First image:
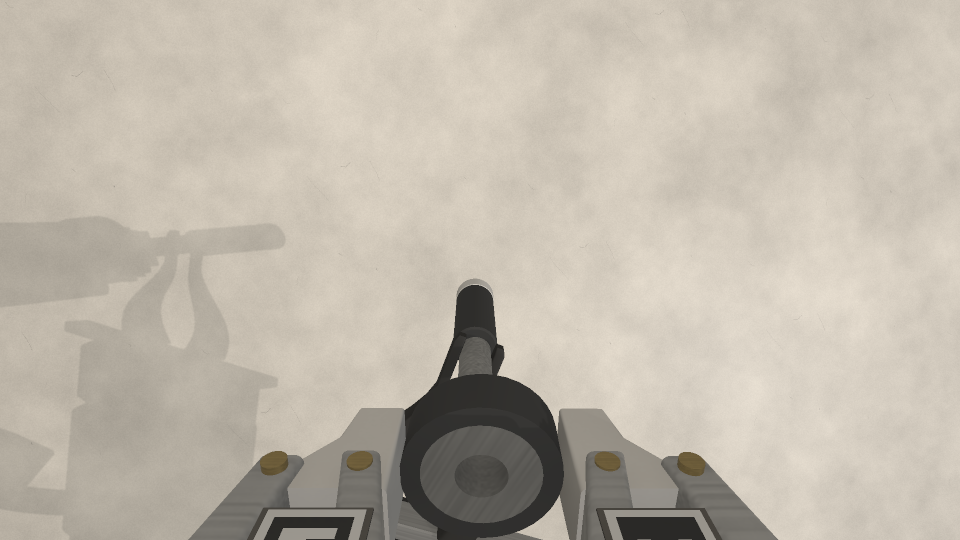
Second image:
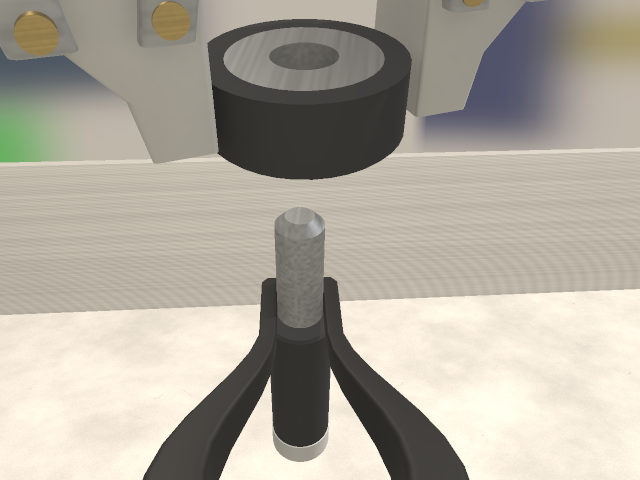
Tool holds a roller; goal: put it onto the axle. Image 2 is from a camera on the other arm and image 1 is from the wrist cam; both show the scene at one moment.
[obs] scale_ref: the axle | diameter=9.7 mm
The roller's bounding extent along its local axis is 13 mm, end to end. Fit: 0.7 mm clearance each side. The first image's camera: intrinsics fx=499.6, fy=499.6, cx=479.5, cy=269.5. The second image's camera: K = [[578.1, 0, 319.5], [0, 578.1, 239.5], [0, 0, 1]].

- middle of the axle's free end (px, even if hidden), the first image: [475, 397]
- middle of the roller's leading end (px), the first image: [482, 435]
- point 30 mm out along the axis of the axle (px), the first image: [475, 479]
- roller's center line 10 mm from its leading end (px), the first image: [481, 466]
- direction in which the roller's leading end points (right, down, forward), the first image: [0.01, -0.35, 0.94]
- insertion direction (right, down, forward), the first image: [-0.01, -0.33, 0.95]
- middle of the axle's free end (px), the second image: [299, 215]
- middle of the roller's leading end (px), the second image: [305, 127]
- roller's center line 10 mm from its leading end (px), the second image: [304, 72]
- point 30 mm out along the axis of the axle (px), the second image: [299, 58]
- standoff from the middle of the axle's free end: 17.3 mm
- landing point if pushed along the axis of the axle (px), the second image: [304, 210]
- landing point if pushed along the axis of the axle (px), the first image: [481, 393]
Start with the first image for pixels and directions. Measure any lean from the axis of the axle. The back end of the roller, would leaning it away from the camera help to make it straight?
No
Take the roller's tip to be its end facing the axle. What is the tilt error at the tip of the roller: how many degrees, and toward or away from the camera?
2° toward the camera
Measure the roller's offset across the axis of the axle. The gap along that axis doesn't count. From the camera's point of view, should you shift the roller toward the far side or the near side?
The far side
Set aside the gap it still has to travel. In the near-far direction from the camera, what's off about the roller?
It's too near the camera.
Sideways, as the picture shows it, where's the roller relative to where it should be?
Too far right
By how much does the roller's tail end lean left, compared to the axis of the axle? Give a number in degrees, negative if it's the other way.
1
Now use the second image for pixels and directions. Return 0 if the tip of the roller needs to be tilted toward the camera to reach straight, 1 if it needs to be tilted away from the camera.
0
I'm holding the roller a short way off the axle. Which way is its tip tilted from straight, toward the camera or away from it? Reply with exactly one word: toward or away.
away
